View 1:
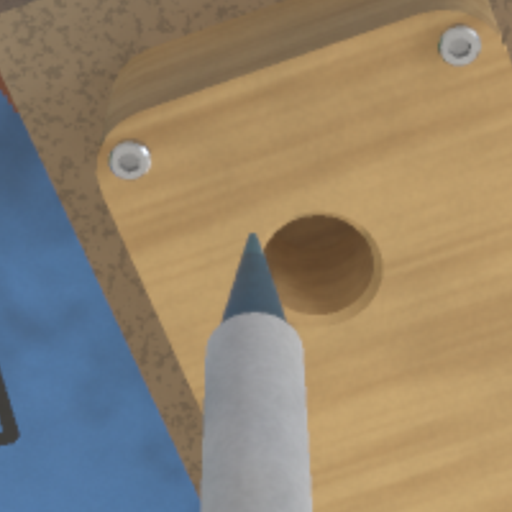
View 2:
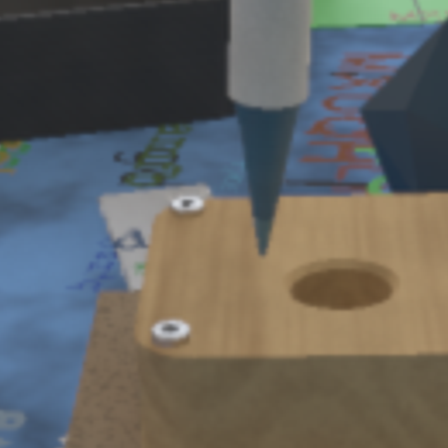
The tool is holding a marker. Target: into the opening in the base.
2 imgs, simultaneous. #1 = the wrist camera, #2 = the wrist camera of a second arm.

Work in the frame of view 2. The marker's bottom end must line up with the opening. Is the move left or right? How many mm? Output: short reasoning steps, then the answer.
Leading end at [262, 254], opening at [341, 283]
Gap along the axis ≈ 7.1 mm
Pushed straight in, it lands at [264, 299]
Its miss has a component of 77.5 px left
Scale that way ≈ 6.8 px/mm
Offset = 77.5 / 6.8 = 11.4 mm
Final answer: right, 11.4 mm
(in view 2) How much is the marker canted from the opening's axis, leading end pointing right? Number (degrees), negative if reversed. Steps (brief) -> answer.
Leading end at [262, 254]
30 mm back along its center line: [269, 60]
If it were straight, that would be at [254, 59]
The difference has a component of 14.7 px right
At about 7.15 px/mm, that's 14.7 / 7.15 = 2.1 mm
Its back end leans asin(2.1 / 30) = 4° that way, so its leading end points left
Final answer: -4
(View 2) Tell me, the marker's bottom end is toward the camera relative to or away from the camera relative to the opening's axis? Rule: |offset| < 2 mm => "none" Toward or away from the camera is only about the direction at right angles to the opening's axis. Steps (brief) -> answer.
View 2: leading end at [262, 254], opening at [341, 283]
View 1: leading end at [252, 236], opening at [317, 270]
Let g be the gap along the axis, d the offset away from view 2's camera, and s the offset to the right in view 2
s ≈ -11.4 mm
In view 2 it looks 4.2 mm out along the axis: 0.9 g + 0.43 d + 0.01 s = 4.2
In view 1 it looks -8.0 mm across the axis (right is positive): 0.96 d + 0.29 s = -8.0
Solving: g = 7.1 mm, d = -4.9 mm
Final answer: toward
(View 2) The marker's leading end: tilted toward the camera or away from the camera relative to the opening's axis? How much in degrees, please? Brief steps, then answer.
If it were straight, the marker would be seen about 65° from end-on
It's seen about 64° from end-on
Its back end leans 65 - 64 = 1° toward the camera, so its leading end points away from the camera
Final answer: away, 1°
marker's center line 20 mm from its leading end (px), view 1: [254, 327]
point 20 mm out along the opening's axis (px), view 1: [323, 350]
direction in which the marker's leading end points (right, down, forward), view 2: [-0.01, 0.94, 0.33]
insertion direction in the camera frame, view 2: [0.05, 0.95, 0.31]
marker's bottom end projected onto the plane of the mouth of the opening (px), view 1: [252, 210]
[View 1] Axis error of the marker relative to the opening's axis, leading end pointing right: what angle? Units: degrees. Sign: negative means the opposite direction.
0
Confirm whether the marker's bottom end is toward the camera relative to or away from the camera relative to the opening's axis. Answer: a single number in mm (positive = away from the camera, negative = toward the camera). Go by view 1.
-9.2
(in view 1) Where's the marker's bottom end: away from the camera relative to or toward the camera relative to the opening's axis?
toward
